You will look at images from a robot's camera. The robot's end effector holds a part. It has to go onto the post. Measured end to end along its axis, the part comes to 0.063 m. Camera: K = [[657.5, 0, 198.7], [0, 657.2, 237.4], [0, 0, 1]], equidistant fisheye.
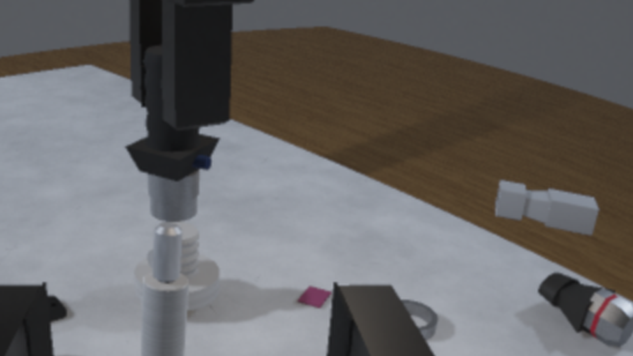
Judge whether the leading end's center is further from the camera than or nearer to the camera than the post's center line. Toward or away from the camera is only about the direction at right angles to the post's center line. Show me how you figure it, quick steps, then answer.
Leading end at (173, 211), post at (168, 225)
Gap along the axis ≈ 6.9 mm
Pushed straight on, it lands at (172, 228)
Its miss has a component of 2.8 px nearer to the camera
Scale that way ≈ 0.91 px/mm
Offset = 2.8 / 0.91 = 3.1 mm
=> nearer
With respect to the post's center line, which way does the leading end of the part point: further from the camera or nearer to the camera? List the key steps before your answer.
If it were straight, the part would be seen about 70° from end-on
It's seen about 64° from end-on
Its back end leans 70 - 64 = 6° nearer to the camera, so its leading end points further from the camera
=> further
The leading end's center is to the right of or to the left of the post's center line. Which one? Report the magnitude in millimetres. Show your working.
Leading end at (173, 211), post at (168, 225)
Gap along the axis ≈ 6.9 mm
Pushed straight on, it lands at (172, 228)
Its miss has a component of 4.4 px to the right
Scale that way ≈ 2.55 px/mm
Offset = 4.4 / 2.55 = 1.7 mm
=> 1.7 mm right
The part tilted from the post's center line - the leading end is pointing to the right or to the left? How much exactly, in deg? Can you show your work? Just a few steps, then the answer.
Leading end at (173, 211)
30 mm back along its center line: (173, 138)
If it were straight, that would be at (177, 136)
The difference has a component of 4.5 px to the left
At about 2.71 px/mm, that's 4.5 / 2.71 = 1.7 mm
Its back end leans asin(1.7 / 30) = 3° that way, so its leading end points to the right
=> 3° right
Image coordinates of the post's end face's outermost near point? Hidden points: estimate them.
(168, 228)
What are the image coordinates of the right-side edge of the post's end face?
(177, 225)
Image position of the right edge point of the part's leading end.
(197, 211)
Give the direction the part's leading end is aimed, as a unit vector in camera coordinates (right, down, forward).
[-0.01, 0.88, 0.48]
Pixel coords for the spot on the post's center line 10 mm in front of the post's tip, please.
(169, 201)
